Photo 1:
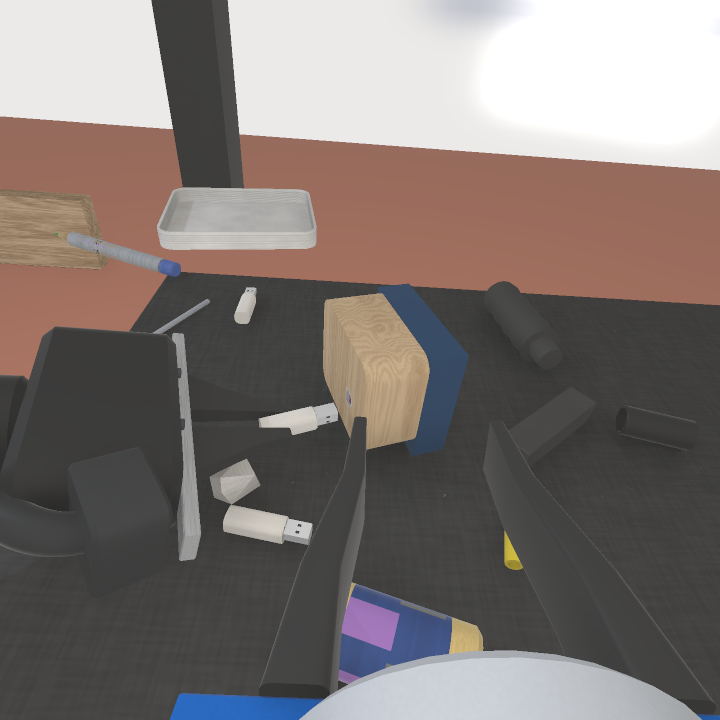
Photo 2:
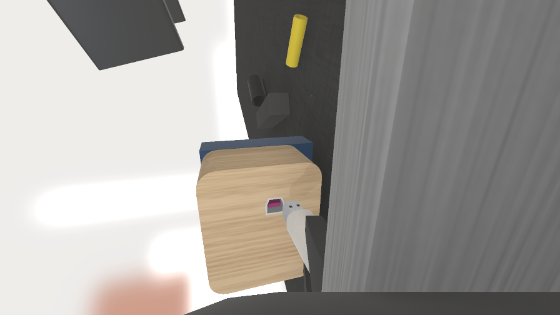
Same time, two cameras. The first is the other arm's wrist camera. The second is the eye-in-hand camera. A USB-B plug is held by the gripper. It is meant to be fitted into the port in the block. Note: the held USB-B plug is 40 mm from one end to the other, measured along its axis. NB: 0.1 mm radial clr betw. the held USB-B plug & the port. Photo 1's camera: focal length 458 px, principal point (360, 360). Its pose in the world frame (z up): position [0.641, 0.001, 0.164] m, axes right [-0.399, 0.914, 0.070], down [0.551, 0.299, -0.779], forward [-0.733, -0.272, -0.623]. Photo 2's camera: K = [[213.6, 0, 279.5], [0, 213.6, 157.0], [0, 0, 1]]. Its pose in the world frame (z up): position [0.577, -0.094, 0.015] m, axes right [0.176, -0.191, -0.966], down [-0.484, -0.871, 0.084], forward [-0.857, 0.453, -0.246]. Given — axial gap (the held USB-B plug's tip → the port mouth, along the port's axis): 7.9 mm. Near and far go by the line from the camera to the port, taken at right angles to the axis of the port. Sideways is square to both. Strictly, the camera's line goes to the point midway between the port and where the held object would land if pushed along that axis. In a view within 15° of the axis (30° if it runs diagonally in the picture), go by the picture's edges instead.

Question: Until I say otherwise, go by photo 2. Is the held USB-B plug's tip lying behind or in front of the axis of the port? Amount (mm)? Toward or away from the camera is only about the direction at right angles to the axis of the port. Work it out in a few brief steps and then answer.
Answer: Photo 2: tip at (290, 207), port at (275, 205)
Photo 1: tip at (335, 412), port at (348, 398)
Let g be the gap along the axis, d the offset away from photo 2's camera, and s the offset to the right in photo 2
s ≈ 6.3 mm
In photo 2 it looks 3.8 mm out along the axis: 0.56 g + 0.83 d - 0.04 s = 3.8
In photo 1 it looks 8.1 mm out along the axis: 0.97 g + 0.24 d + 0.1 s = 8.1
Solving: g = 7.8 mm, d = -0.4 mm
Answer: 0.4 mm in front

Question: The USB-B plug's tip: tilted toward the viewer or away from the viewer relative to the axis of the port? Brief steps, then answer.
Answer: Tip at (290, 207)
10 mm back along its center line: (297, 218)
If it were straight, that would be at (297, 219)
The difference has a component of 1.1 px toward the viewer
At about 1.88 px/mm, that's 1.1 / 1.88 = 0.6 mm
Its back end leans asin(0.6 / 10) = 3° that way, so its tip points away from the viewer
Answer: away

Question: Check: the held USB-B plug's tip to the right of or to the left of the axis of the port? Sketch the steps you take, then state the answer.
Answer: Tip at (290, 207), port at (275, 205)
Gap along the axis ≈ 7.9 mm
Pushed straight in, it lands at (285, 199)
Its miss has a component of 12.5 px to the right
Scale that way ≈ 2.0 px/mm
Offset = 12.5 / 2.0 = 6.2 mm
Answer: right
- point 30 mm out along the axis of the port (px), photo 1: (294, 408)
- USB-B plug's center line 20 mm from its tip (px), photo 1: (300, 421)
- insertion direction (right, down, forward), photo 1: [0.94, -0.15, 0.30]
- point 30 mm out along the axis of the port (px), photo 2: (294, 247)
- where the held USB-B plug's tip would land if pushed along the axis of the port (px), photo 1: (349, 409)
